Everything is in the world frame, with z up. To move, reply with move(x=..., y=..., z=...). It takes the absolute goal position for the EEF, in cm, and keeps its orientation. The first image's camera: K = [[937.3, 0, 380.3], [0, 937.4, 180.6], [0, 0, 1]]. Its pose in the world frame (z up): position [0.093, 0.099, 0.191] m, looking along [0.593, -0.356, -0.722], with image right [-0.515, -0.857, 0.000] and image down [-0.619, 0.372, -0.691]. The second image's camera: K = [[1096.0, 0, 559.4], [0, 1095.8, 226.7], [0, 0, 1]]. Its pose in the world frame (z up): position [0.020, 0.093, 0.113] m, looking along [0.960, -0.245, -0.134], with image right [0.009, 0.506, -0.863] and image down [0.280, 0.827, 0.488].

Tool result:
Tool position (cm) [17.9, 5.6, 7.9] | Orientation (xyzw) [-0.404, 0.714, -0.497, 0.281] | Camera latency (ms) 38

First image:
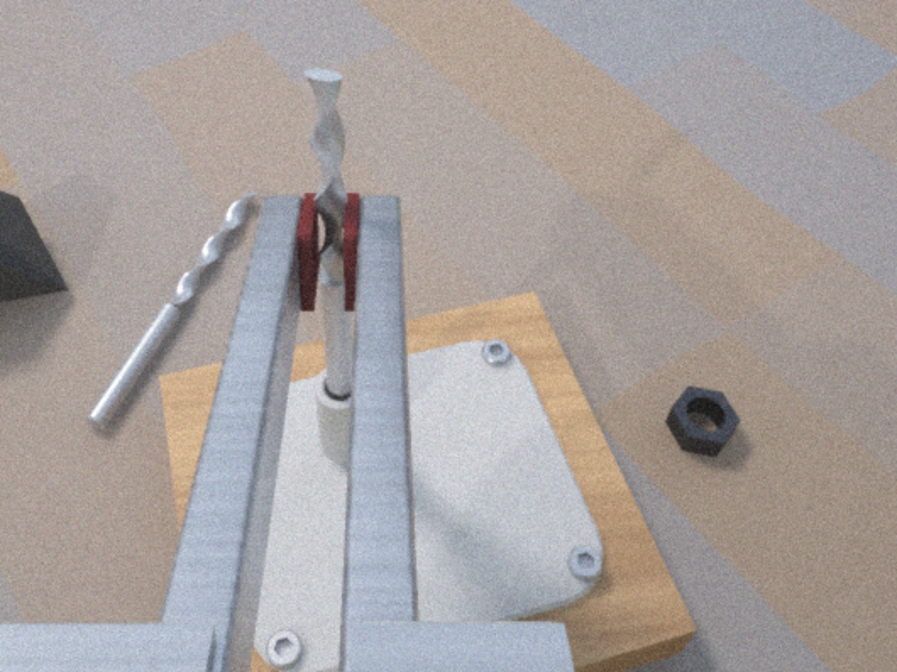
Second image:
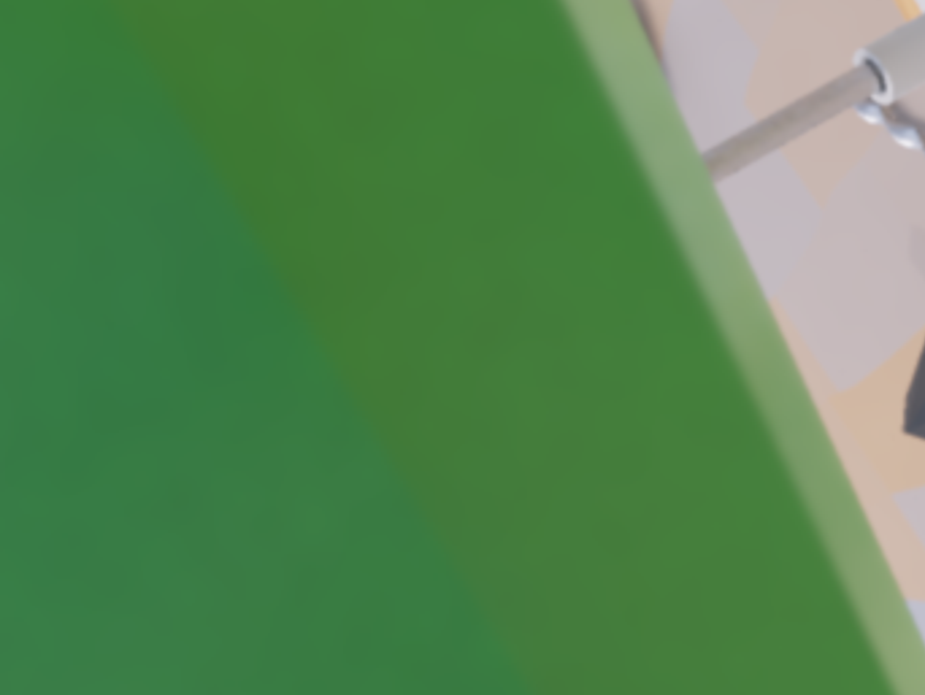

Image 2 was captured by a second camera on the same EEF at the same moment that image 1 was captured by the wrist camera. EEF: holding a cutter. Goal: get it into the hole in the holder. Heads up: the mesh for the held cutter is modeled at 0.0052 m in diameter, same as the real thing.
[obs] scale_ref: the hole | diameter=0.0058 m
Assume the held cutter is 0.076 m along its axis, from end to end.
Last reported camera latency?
38 ms

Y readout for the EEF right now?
5.6

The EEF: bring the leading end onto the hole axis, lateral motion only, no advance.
move(x=17.9, y=5.6, z=7.9)
